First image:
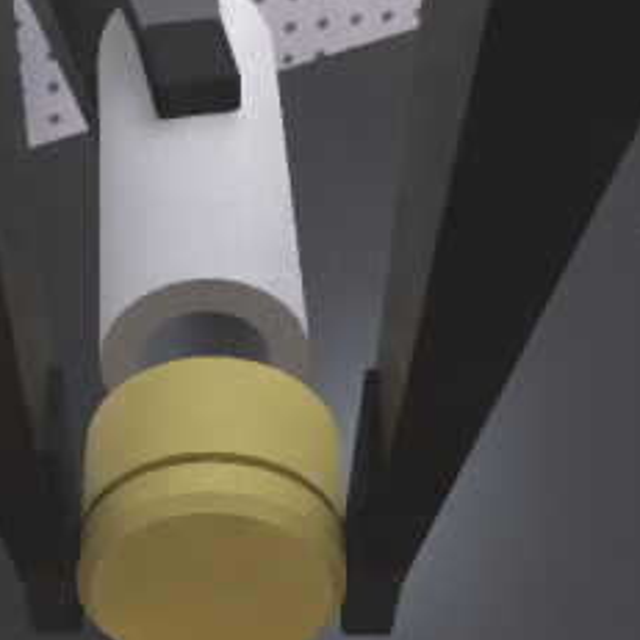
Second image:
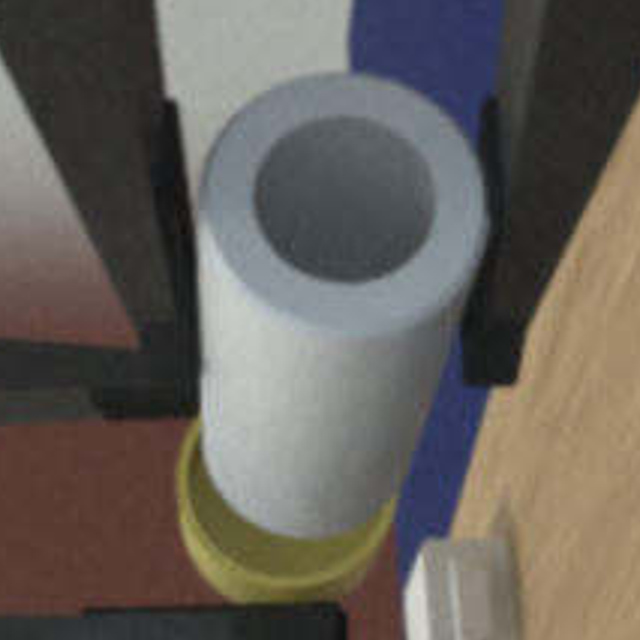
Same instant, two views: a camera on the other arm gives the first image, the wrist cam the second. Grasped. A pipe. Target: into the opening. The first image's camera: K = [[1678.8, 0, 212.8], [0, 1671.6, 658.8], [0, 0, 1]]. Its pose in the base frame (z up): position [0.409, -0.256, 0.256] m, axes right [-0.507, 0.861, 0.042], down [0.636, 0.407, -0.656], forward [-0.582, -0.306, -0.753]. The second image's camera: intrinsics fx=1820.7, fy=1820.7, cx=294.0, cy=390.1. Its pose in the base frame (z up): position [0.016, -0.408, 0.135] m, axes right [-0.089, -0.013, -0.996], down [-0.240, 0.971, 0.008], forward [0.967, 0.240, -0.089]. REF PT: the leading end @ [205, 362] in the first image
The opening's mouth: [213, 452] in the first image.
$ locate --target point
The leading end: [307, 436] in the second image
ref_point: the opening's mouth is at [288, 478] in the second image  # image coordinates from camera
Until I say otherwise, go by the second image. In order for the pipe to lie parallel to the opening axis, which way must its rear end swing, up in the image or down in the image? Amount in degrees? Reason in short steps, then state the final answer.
Leading end at [307, 436]
50 mm back along its center line: [329, 296]
If it were straight, that would be at [326, 318]
The difference has a component of 22.2 px up in the image
At about 8.7 px/mm, that's 22.2 / 8.7 = 2.6 mm
Its rear end leans asin(2.6 / 50) = 3° that way, so its leading end points down in the image
Answer: Down, 3 degrees
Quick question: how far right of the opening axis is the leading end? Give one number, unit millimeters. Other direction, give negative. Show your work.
Leading end at [307, 436], opening at [288, 478]
Gap along the axis ≈ 19.3 mm
Pushed straight in, it lands at [302, 470]
Its miss has a component of 14.4 px right
Scale that way ≈ 6.89 px/mm
Offset = 14.4 / 6.89 = 2.1 mm
Answer: 2.1
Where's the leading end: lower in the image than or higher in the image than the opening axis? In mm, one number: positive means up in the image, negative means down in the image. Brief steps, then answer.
Leading end at [307, 436], opening at [288, 478]
Gap along the axis ≈ 19.3 mm
Pushed straight in, it lands at [302, 470]
Its miss has a component of 7.9 px up in the image
Scale that way ≈ 6.71 px/mm
Offset = 7.9 / 6.71 = 1.2 mm
Answer: 1.2
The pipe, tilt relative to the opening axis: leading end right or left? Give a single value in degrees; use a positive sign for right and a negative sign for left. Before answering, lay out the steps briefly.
Leading end at [307, 436]
50 mm back along its center line: [329, 296]
If it were straight, that would be at [326, 318]
The difference has a component of 3.8 px right
At about 9.18 px/mm, that's 3.8 / 9.18 = 0.4 mm
Its rear end leans asin(0.4 / 50) = 0° that way
Answer: 0
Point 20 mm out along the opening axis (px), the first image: [214, 347]
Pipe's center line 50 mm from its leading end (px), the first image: [191, 145]
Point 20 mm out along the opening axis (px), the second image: [292, 443]
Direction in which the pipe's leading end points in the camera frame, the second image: [-0.04, 0.33, 0.94]
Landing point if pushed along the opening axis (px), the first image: [203, 463]
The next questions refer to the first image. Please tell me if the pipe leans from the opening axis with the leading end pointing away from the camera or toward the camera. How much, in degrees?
0 degrees
